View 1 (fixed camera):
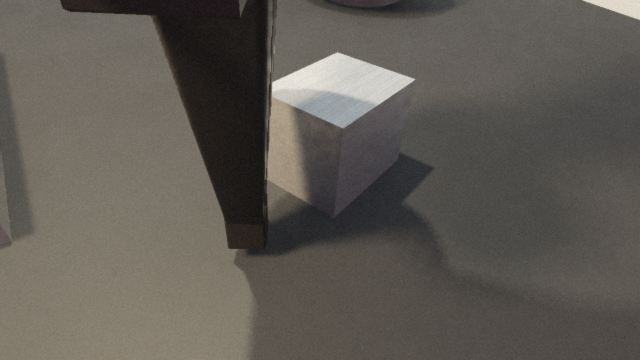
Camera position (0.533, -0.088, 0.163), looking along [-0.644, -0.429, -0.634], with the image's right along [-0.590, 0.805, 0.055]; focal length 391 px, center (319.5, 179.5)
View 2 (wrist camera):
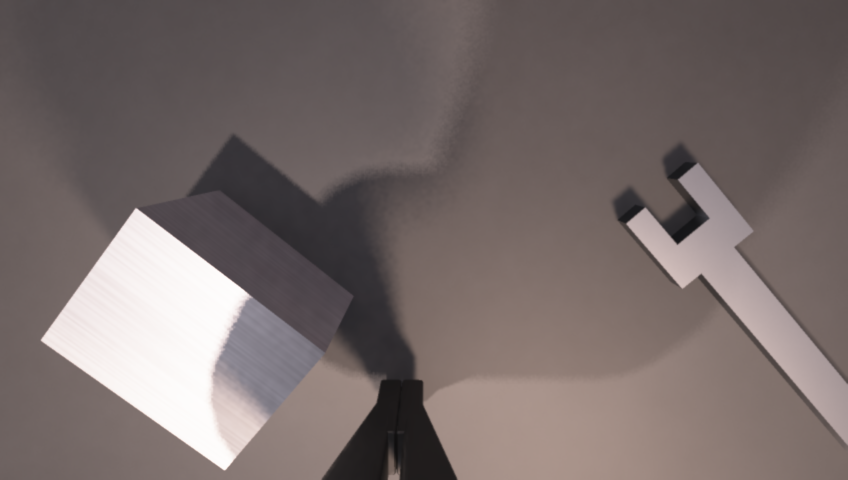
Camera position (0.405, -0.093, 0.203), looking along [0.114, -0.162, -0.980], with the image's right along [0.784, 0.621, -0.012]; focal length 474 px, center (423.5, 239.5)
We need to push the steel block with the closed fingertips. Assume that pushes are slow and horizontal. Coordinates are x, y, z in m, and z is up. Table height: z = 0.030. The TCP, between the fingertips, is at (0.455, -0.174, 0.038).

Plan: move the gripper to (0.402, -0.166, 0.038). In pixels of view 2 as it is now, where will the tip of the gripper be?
(298, 298)

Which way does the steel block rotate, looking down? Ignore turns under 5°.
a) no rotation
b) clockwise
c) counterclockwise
c
